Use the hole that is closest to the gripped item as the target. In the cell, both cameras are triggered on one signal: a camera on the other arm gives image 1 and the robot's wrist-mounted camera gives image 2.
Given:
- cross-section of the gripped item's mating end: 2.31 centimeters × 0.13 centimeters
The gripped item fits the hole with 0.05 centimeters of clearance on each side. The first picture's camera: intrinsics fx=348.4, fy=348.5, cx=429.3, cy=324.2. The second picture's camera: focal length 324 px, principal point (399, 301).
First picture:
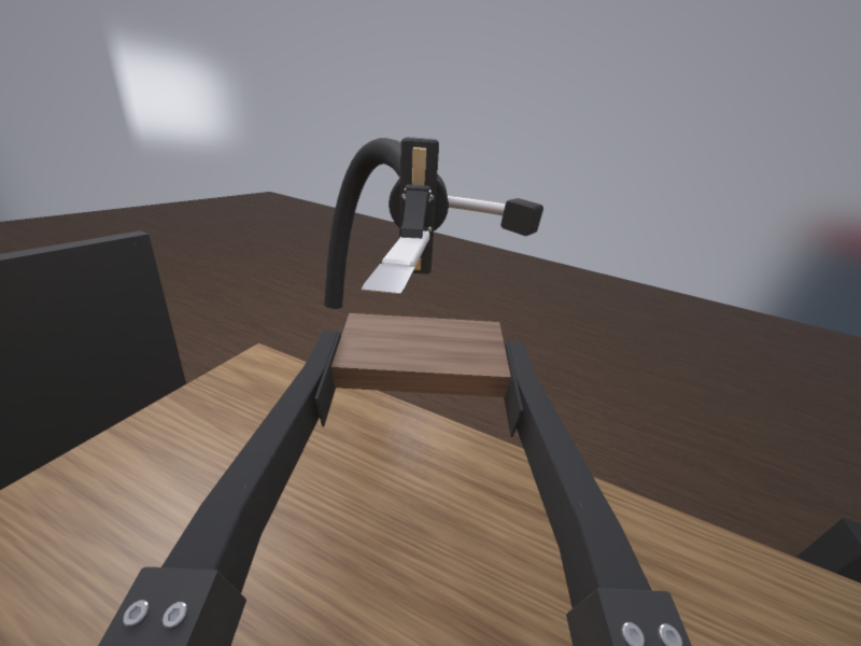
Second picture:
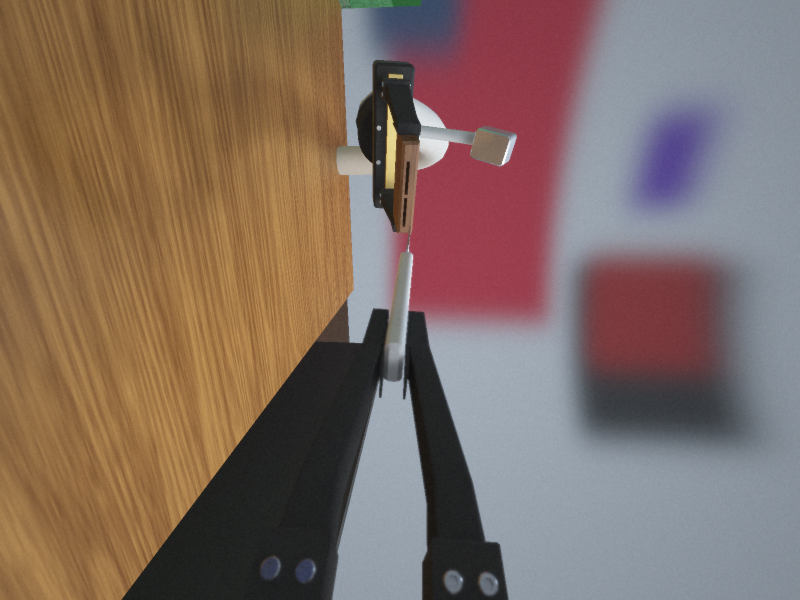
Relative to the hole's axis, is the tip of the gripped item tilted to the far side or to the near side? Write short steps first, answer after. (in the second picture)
Tip at (409, 239)
50 mm back along its center line: (405, 270)
If it were straight, that would be at (420, 278)
The difference has a component of 10.7 px to the near side
At about 1.29 px/mm, that's 10.7 / 1.29 = 8.3 mm
Its rear end leans asin(8.3 / 50) = 10° that way, so its tip points to the far side
Answer: far side
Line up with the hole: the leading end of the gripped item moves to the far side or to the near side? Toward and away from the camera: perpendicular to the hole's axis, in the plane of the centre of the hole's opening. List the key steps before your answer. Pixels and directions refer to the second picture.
The second picture: tip at (409, 239), hole at (404, 212)
The first picture: tip at (380, 291), hole at (389, 325)
Let g be the gap along the axis, d the offset away from the second picture's camera, and s the offset to the right in the second picture
s ≈ -2.4 mm
In the second picture it looks 19.4 mm out along the axis: 0.44 g + 0.9 d + 0.01 s = 19.4
In the first picture it looks 17.6 mm out along the axis: 0.65 g + 0.13 d + 0.75 s = 17.6
Solving: g = 28.3 mm, d = 7.7 mm
Answer: near side
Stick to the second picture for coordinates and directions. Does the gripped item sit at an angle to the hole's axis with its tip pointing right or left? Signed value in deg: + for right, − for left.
9
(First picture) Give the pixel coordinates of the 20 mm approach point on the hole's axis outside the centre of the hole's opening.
(394, 301)
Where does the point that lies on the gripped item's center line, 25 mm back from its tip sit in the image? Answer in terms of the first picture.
(390, 276)
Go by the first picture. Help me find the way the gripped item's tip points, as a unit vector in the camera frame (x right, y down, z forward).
[-0.12, 0.46, -0.88]
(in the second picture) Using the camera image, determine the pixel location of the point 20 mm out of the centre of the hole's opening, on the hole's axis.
(408, 224)
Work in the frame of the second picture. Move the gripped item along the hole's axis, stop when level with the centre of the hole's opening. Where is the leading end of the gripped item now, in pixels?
(404, 222)
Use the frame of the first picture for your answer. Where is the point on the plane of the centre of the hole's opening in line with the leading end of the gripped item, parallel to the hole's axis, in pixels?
(373, 324)
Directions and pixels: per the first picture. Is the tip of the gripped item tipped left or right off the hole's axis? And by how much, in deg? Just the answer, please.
left, 8 degrees
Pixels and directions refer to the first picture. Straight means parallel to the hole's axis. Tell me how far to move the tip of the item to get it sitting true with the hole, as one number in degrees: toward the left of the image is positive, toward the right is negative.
-8°
